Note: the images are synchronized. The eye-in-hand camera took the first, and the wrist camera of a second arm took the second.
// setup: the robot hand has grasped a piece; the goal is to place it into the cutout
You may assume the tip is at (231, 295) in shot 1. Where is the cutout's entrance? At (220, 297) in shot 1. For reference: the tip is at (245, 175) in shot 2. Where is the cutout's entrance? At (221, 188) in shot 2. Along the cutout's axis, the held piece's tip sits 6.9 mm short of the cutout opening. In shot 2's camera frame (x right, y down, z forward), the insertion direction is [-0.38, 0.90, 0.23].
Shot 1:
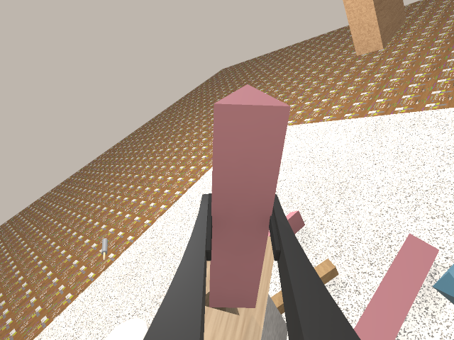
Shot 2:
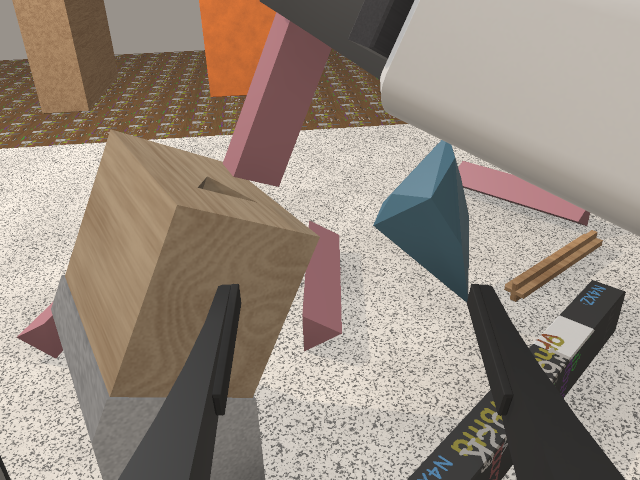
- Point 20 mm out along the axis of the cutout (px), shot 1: (221, 273)
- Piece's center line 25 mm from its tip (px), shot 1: (235, 262)
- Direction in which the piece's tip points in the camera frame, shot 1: [-0.04, 0.83, 0.56]
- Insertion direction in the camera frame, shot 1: [-0.01, 0.81, 0.58]
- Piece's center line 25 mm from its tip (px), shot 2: (270, 105)
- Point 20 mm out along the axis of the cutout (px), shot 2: (241, 133)
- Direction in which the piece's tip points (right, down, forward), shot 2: [-0.37, 0.91, 0.19]
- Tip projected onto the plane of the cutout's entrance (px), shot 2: (238, 194)
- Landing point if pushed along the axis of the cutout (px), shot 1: (231, 303)

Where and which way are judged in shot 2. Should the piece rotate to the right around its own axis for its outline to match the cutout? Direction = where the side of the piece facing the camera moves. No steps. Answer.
No

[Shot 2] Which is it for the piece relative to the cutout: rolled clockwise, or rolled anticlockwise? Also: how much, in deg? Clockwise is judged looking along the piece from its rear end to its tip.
15.5° anticlockwise

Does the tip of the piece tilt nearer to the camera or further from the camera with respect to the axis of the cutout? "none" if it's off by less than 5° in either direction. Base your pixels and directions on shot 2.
none

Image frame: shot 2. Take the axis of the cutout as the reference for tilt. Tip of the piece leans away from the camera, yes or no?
No

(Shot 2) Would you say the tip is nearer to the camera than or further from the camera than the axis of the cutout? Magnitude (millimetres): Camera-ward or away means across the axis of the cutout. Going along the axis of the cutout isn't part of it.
1.5 mm further

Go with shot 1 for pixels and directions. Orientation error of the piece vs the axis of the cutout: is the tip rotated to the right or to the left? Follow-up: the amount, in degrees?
1.1° left

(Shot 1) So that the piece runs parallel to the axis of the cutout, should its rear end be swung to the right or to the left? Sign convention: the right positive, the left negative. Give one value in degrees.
-1.1
